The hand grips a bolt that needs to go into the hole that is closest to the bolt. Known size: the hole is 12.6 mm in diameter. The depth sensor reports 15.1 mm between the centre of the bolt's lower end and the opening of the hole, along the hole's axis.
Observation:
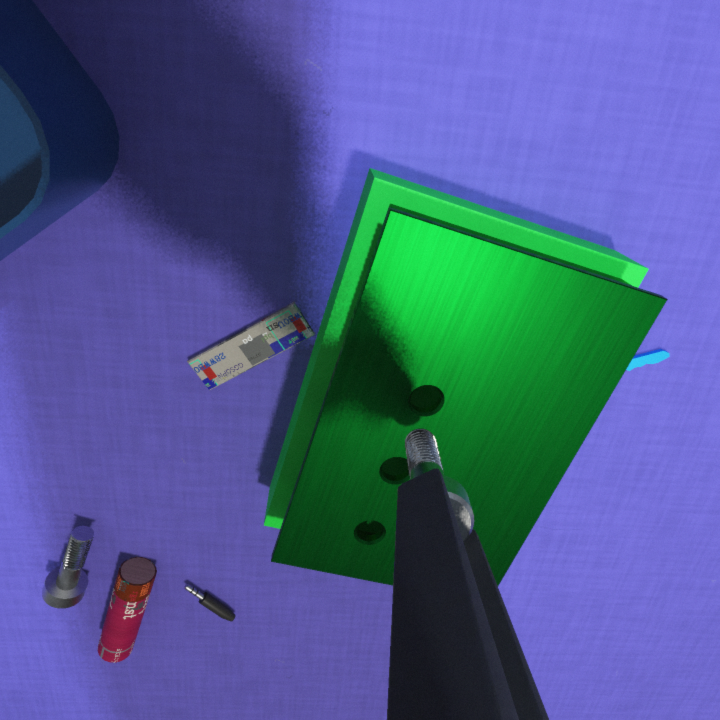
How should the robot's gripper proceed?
Swing the bolt's tail end 5° away from the viewer, pivoting on its tip. Shift the bolt 6.7 mm to the right and 7.5 mm toward the viewer. Then push it straight in.
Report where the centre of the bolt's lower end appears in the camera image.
(419, 441)
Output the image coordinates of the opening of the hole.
(426, 400)
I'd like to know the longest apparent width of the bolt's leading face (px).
30 px
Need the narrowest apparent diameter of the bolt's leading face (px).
26 px
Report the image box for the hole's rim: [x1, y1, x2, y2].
[410, 387, 441, 414]
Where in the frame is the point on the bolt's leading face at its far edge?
(423, 453)
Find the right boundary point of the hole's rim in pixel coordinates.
(441, 396)
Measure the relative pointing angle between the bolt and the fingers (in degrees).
0°
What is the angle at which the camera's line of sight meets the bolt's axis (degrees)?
30°
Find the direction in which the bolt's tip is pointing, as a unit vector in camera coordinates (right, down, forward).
[0.00, -0.36, 0.93]
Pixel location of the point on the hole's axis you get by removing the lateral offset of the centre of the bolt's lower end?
(432, 420)
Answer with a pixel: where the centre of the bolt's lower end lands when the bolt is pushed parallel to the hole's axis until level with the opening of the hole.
(414, 420)
